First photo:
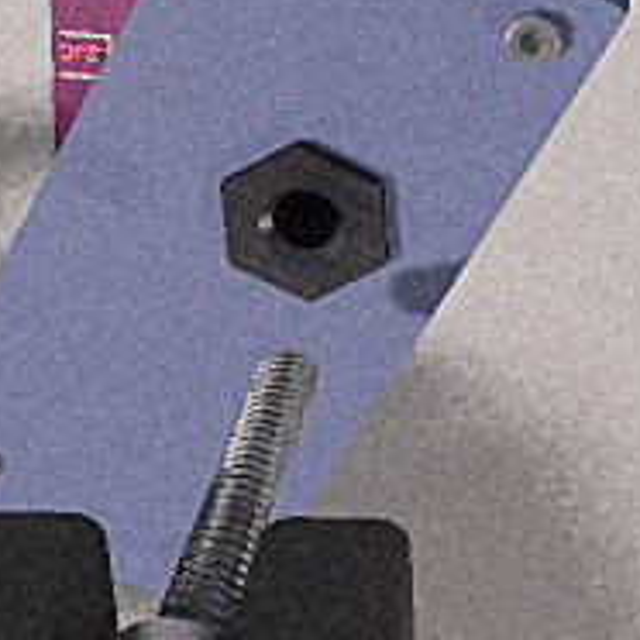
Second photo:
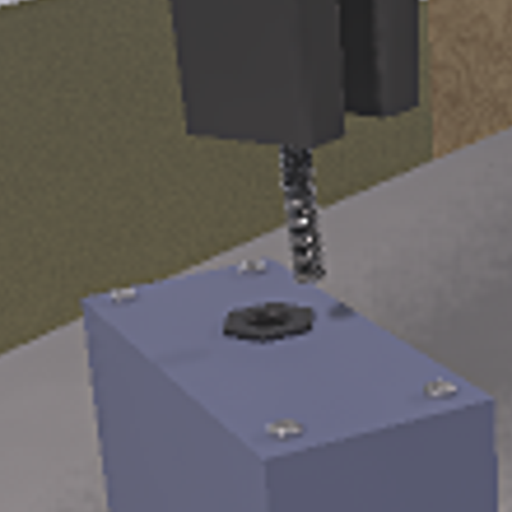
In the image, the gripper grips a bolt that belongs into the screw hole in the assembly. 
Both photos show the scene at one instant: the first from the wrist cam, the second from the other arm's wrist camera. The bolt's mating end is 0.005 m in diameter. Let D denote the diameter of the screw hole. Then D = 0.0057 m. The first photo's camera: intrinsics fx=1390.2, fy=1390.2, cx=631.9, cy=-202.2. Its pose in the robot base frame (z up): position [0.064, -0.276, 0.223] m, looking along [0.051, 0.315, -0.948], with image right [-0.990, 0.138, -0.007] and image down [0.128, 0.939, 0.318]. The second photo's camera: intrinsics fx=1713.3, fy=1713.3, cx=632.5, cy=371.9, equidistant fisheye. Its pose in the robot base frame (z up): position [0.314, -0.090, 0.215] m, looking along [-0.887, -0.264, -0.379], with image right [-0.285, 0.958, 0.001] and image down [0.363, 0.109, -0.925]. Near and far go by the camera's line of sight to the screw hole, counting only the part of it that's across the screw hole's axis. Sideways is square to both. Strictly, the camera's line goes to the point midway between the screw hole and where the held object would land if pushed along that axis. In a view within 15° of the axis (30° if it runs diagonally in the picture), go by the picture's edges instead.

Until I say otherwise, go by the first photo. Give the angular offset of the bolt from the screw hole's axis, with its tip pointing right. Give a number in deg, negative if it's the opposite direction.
1

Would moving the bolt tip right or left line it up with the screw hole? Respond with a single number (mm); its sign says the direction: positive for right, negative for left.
-2.9

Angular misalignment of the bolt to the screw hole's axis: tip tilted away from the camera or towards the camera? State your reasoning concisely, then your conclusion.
Tip at [289, 373]
20 mm back along its center line: [214, 573]
If it were straight, that would be at [216, 589]
The difference has a component of 14.8 px towards the camera
At about 11.64 px/mm, that's 14.8 / 11.64 = 1.3 mm
Its rear end leans asin(1.3 / 20) = 4° that way, so its tip points away from the camera
Final answer: Away

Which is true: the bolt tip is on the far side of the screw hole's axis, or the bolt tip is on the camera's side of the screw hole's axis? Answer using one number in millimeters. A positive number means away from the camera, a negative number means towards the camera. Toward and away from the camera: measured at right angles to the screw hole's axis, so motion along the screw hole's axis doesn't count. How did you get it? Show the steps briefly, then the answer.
The first photo: tip at [289, 373], screw hole at [304, 226]
The second photo: tip at [310, 279], screw hole at [268, 318]
Let g be the gap along the axis, d the offset away from the first photo's camera, and s the offset to the right in the first photo
s ≈ 2.9 mm
In the first photo it looks 10.7 mm out along the axis: 0.61 g + 0.79 d - 0.02 s = 10.7
In the second photo it looks 5.2 mm out along the axis: 0.94 g - 0.29 d + 0.18 s = 5.2
Solving: g = 7.4 mm, d = 7.9 mm
Final answer: 7.9

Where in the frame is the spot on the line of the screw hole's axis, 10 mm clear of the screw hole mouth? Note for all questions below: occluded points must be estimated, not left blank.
[273, 307]

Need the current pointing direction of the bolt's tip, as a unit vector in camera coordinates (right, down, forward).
[0.01, -0.25, 0.97]

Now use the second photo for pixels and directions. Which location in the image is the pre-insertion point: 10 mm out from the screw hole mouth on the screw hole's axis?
[263, 255]

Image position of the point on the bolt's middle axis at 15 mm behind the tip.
[298, 181]

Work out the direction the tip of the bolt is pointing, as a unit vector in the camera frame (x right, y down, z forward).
[0.06, 0.93, 0.35]

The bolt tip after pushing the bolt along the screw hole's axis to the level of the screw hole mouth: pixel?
[313, 326]

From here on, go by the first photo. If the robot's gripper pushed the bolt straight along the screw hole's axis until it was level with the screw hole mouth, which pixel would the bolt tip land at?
[310, 311]

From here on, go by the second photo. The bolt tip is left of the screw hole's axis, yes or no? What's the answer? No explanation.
No

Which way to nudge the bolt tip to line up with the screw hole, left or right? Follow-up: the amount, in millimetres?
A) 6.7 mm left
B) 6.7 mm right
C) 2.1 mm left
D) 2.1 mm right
A
